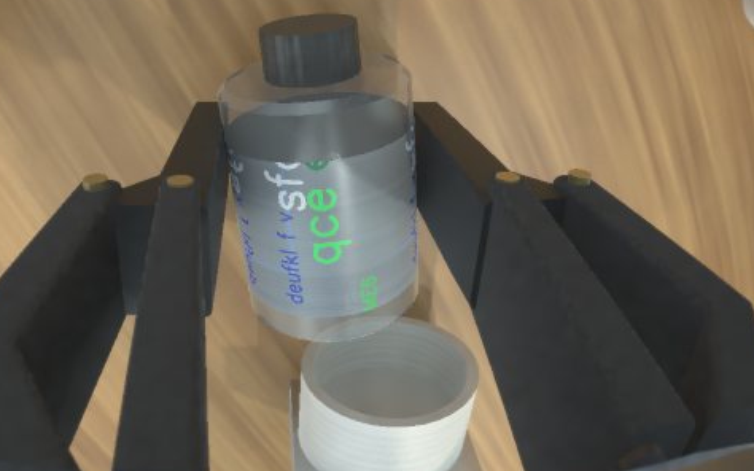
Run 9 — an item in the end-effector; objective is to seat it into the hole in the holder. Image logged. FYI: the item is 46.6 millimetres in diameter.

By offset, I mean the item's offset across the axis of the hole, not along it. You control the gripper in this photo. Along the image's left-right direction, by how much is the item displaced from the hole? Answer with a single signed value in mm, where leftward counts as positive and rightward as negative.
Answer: +18.5 mm
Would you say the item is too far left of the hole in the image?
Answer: Yes
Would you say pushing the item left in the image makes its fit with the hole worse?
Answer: Yes
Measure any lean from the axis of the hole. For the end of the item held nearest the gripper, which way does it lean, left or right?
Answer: left
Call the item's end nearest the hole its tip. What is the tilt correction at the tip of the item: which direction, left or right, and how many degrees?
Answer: Left, 7°
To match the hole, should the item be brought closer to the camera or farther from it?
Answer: Farther
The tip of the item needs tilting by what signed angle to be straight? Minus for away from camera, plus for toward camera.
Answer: +4°
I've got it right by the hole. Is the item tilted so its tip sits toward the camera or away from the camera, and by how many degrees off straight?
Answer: Tip away from the camera, 4°
